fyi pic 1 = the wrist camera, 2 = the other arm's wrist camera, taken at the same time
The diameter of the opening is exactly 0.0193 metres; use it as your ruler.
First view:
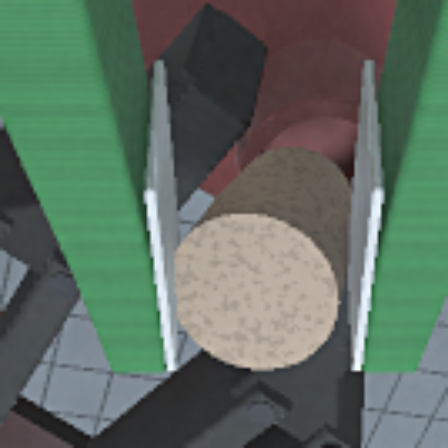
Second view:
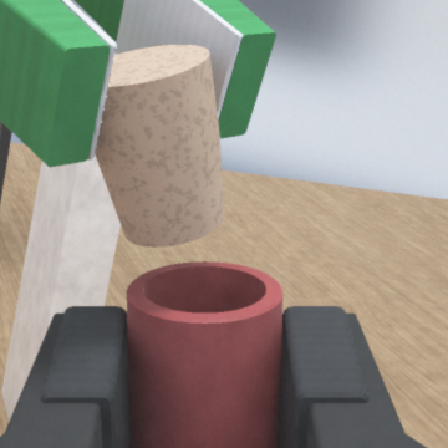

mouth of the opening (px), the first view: x=323, y=186
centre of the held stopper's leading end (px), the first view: x=294, y=204
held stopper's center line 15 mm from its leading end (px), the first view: x=271, y=255
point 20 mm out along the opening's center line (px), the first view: x=330, y=250
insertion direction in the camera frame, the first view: [0.00, -0.59, 0.81]
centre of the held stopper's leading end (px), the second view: x=173, y=223
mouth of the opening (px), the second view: x=204, y=288
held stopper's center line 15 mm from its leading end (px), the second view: x=155, y=131
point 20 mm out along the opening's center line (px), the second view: x=204, y=163
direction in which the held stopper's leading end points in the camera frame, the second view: [0.17, 0.90, 0.39]
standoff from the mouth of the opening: 11.0 mm
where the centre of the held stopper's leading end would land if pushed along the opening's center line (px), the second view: x=174, y=290
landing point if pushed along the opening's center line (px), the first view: x=293, y=171
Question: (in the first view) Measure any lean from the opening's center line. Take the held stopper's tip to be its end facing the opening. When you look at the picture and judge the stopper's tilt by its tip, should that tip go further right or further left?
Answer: The tip should go further left.
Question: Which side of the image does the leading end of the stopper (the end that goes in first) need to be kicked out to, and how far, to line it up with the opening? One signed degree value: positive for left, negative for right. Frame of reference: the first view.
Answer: 12°
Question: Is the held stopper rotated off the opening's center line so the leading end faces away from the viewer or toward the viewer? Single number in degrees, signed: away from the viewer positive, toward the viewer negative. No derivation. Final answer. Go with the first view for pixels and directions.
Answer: +1
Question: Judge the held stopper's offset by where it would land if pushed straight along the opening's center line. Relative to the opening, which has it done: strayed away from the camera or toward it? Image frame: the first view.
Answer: toward
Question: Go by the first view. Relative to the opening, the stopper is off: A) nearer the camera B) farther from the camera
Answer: A
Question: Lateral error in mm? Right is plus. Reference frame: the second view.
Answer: -4.7 mm
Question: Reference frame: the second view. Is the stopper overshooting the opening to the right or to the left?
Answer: left
